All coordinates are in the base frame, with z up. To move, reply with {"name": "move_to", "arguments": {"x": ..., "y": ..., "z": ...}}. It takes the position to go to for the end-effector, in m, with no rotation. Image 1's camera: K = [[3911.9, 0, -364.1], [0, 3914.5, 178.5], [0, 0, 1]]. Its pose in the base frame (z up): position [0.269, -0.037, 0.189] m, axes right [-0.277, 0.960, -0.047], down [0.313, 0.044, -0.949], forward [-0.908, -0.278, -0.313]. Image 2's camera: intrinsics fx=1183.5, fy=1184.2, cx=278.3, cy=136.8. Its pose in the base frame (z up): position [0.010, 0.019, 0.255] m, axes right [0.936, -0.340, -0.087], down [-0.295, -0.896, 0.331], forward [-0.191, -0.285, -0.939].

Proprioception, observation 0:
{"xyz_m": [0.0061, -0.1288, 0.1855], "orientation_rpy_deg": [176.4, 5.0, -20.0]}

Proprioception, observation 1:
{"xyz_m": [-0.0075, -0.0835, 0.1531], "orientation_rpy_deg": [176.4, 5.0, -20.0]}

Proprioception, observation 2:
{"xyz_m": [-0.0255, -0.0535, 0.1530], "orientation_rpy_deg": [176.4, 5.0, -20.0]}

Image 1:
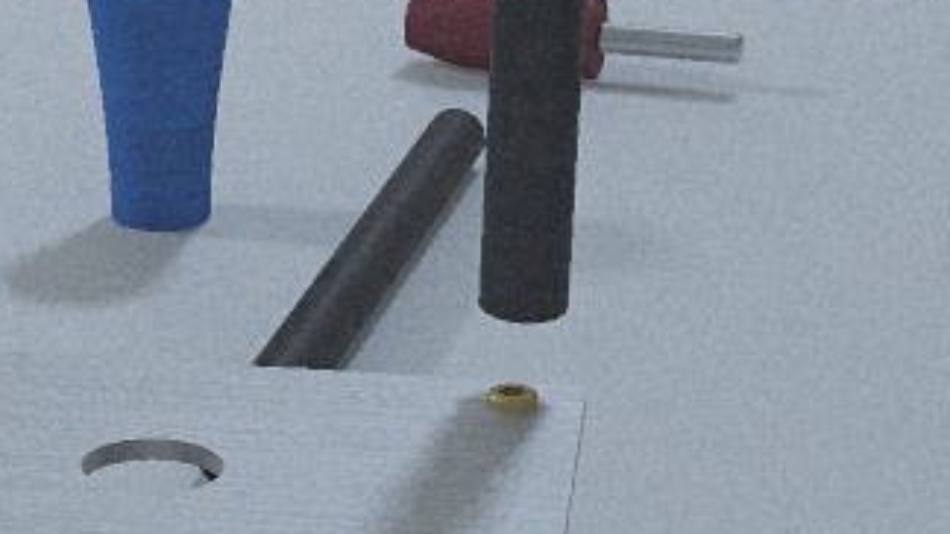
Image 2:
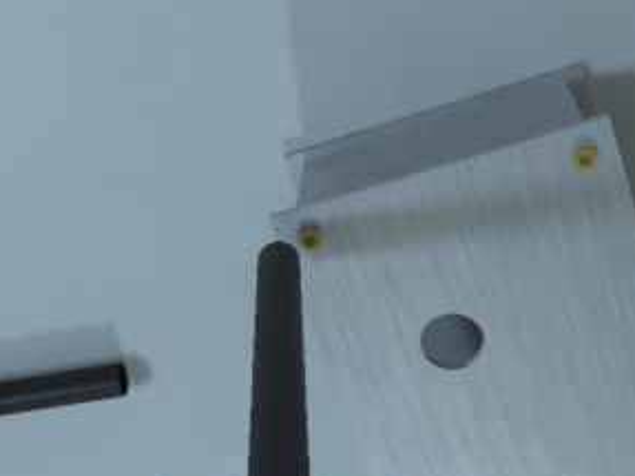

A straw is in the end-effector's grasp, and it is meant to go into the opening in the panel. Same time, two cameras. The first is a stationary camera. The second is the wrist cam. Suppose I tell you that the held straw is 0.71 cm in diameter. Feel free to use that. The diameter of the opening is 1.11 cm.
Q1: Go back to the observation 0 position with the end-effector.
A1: {"name": "move_to", "arguments": {"x": 0.0061, "y": -0.1288, "z": 0.1855}}

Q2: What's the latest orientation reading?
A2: [176.4, 5.0, -20.0]

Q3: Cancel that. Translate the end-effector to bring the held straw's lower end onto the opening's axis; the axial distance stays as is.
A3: {"name": "move_to", "arguments": {"x": -0.0035, "y": -0.0800, "z": 0.1530}}

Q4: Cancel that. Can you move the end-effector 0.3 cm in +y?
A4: {"name": "move_to", "arguments": {"x": -0.0255, "y": -0.0505, "z": 0.1530}}
